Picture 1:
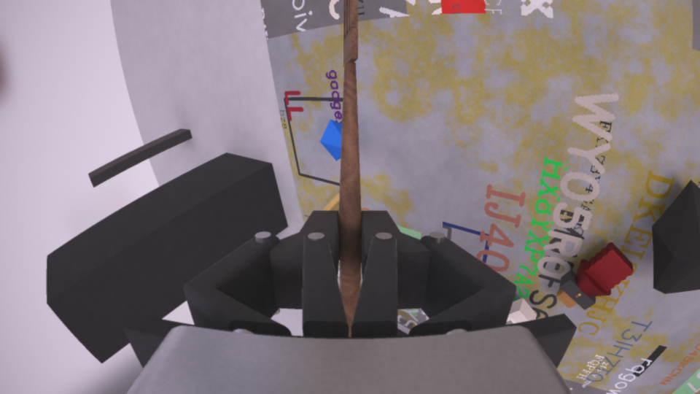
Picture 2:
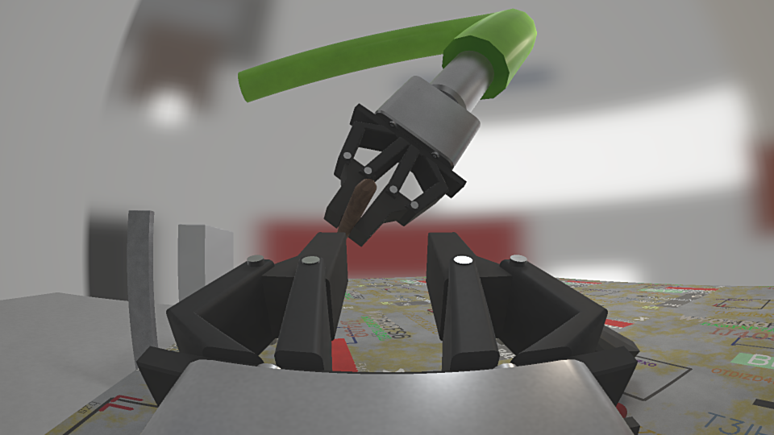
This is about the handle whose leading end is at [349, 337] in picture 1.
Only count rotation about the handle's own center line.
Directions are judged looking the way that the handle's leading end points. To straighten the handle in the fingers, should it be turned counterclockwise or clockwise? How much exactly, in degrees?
9° clockwise
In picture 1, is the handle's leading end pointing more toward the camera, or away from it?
away
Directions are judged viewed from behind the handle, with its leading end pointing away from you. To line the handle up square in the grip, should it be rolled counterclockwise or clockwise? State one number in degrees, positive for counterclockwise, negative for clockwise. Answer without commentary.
-9
